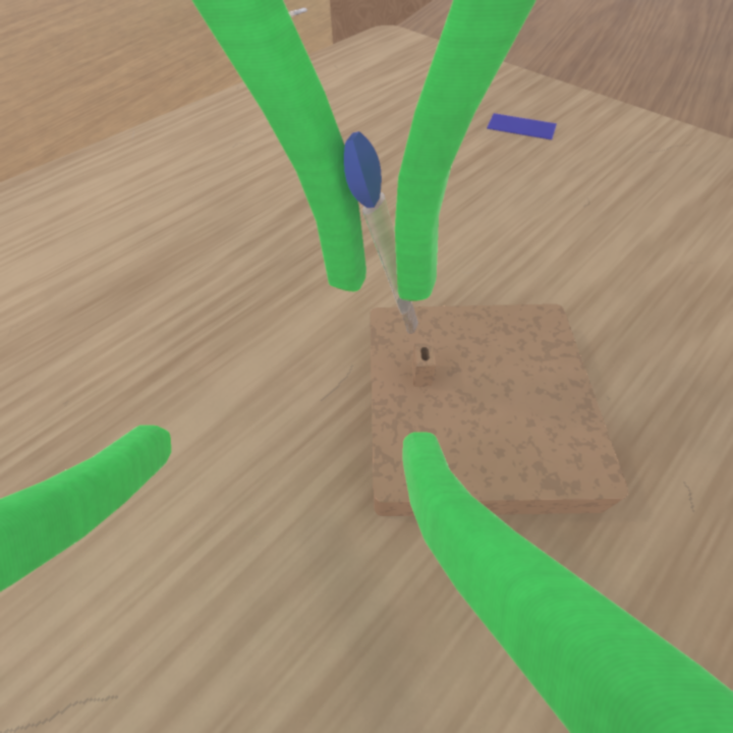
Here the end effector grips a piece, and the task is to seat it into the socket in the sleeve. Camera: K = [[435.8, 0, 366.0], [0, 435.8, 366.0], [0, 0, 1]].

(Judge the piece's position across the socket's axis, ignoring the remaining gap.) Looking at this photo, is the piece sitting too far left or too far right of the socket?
It's sitting too far left.
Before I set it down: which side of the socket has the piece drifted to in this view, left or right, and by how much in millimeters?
Left, 4.2 millimeters
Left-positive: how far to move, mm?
-4.2 mm
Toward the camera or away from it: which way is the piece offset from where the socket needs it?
Toward
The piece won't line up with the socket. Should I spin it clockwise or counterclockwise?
Spin it 18.8° counterclockwise.
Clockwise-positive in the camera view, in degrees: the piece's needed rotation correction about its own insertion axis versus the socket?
-18.8°
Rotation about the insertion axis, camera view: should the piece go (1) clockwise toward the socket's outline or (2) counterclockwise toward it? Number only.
2
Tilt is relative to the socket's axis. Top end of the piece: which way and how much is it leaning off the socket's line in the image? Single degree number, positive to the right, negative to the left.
-17.9°
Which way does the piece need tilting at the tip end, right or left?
Left
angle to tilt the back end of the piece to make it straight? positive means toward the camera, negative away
+6.7°
